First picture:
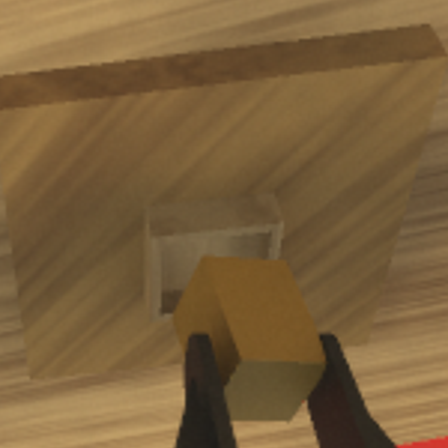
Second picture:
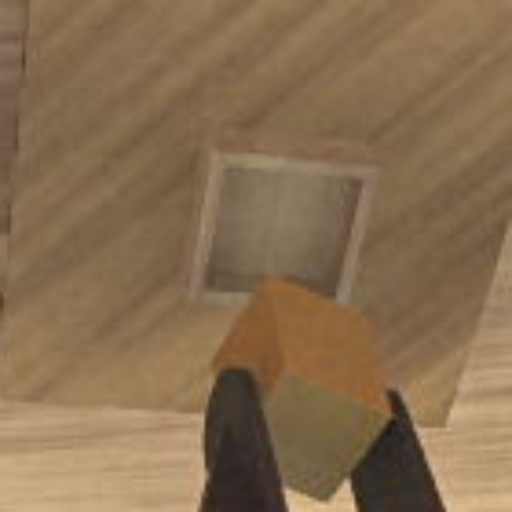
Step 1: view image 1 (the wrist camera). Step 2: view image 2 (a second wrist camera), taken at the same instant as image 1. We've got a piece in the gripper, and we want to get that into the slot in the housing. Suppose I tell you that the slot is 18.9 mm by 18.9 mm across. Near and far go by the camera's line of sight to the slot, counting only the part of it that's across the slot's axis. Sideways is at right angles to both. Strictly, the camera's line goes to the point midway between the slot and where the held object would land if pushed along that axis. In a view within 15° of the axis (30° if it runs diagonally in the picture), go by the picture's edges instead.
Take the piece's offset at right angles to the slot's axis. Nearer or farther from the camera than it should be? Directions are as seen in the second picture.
farther
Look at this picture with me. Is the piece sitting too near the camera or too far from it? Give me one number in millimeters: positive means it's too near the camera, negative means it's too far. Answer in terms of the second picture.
-7.9 mm
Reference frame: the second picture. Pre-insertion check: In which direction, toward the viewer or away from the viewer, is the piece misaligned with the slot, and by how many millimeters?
Away from the viewer, 7.9 mm
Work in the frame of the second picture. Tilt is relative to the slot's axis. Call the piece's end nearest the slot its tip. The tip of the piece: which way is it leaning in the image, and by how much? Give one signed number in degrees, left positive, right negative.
-4°
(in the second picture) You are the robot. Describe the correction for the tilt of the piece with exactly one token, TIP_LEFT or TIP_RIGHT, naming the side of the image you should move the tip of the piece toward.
TIP_LEFT
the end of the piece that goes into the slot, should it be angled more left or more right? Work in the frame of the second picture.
left
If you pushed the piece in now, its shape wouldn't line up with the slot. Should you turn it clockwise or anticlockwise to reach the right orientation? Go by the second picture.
Turn it anticlockwise.
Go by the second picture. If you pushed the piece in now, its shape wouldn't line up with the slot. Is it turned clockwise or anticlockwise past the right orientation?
It's turned clockwise past it.
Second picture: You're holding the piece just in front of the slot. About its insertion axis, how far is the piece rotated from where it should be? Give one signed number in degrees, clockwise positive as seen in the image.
+18°
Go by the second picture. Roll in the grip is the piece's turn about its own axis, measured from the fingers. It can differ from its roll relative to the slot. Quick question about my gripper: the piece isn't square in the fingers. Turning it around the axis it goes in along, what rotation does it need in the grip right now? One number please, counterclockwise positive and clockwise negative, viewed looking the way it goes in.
12°
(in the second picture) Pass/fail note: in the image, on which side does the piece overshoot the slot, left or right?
Left
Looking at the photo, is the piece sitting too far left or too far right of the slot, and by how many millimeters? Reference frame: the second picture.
Too far left, 3.7 mm
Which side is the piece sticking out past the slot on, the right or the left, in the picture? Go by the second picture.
left
